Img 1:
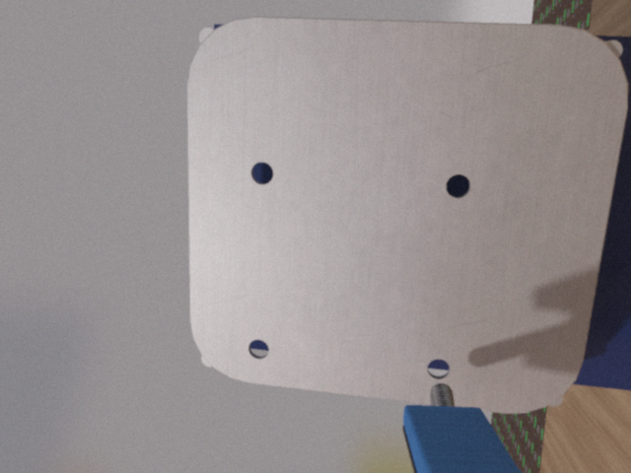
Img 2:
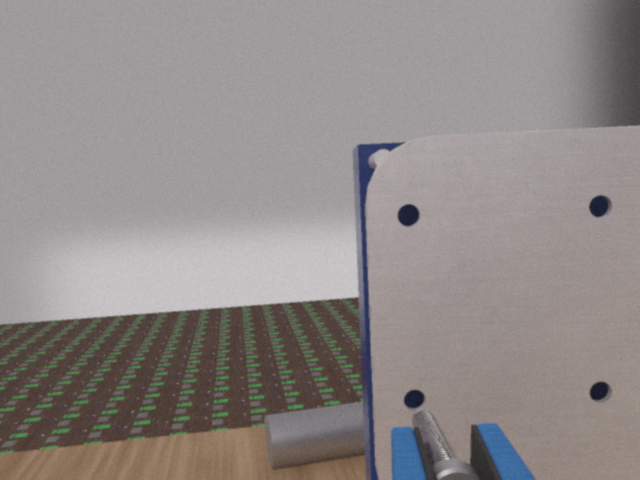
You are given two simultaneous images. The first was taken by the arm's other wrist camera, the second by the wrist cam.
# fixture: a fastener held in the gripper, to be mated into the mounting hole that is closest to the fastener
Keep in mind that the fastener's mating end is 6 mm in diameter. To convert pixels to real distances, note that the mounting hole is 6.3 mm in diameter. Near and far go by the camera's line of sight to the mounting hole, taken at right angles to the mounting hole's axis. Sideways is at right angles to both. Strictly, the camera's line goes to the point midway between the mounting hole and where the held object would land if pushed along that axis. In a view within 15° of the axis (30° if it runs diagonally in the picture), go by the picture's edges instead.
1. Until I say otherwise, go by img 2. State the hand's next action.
It's lined up and straight, so push it straight in.
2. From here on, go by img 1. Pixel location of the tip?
(441, 392)
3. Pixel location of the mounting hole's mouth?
(438, 369)
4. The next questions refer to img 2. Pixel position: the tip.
(422, 418)
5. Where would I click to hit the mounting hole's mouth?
(414, 400)
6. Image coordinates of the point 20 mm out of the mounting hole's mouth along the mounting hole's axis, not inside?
(427, 430)
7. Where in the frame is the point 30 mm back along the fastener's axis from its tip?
(447, 476)
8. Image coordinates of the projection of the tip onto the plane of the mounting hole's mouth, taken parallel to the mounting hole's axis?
(414, 400)
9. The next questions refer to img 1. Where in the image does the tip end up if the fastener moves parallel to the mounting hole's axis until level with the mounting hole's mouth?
(438, 369)
